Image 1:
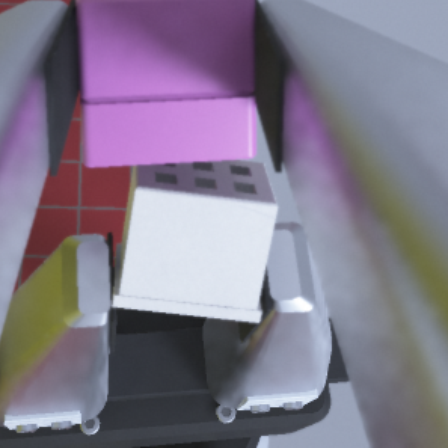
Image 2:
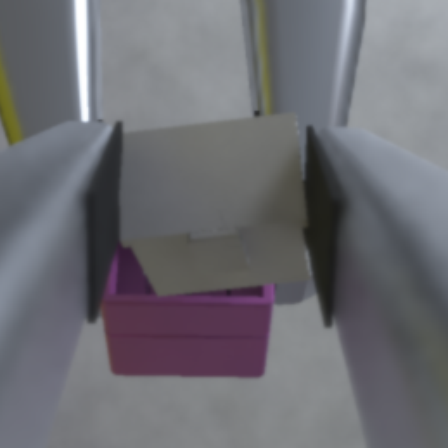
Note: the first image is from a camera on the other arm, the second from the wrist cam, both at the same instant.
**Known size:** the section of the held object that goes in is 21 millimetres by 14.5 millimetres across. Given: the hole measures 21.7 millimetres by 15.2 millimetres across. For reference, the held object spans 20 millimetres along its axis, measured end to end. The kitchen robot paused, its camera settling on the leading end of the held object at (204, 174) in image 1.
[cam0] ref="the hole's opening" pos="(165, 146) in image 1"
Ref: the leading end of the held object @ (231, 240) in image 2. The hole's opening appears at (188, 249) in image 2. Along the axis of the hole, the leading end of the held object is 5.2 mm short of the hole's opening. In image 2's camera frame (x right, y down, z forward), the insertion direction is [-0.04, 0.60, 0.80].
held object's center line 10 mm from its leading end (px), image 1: (193, 232)
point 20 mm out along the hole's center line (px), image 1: (168, 273)
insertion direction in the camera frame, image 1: [-0.02, -0.99, -0.14]
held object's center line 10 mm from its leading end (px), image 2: (221, 209)
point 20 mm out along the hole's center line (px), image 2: (187, 166)
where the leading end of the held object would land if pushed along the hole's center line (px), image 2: (230, 260)
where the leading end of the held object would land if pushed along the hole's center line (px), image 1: (203, 141)
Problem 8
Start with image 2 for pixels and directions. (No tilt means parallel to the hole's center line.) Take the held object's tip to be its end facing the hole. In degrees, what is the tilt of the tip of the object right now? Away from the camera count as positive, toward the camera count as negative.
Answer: +9°
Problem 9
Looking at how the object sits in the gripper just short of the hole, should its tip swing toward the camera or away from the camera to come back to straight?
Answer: Its tip should swing 9° toward the camera.
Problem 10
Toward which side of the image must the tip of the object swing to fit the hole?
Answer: Left
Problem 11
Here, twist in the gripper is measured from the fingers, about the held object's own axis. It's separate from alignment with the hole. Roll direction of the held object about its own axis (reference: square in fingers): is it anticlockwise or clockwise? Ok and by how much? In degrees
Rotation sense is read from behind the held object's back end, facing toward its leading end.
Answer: 4° anticlockwise
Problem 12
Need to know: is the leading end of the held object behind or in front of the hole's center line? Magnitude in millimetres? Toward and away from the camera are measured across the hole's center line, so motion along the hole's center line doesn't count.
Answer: 1.7 mm in front
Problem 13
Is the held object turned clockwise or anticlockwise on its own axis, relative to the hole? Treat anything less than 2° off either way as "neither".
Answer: anticlockwise
